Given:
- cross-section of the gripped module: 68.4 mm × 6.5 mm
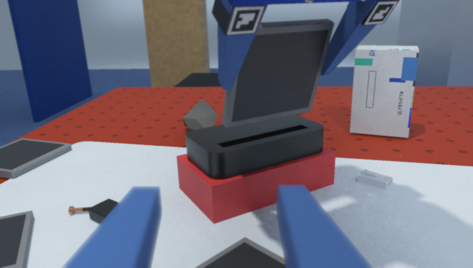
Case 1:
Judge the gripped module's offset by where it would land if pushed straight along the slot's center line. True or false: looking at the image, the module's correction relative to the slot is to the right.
False
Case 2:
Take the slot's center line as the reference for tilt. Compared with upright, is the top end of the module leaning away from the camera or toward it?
toward
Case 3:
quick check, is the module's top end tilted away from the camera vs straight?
no
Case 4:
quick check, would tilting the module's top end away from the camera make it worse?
no
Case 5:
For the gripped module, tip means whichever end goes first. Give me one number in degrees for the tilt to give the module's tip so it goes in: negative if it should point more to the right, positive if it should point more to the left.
-9.9°
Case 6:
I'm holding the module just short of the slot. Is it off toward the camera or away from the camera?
It's off toward the camera.
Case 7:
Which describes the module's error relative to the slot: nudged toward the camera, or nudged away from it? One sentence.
It's nudged toward the camera.
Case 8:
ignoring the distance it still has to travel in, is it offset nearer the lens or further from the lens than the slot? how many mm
nearer the lens, 3.4 mm
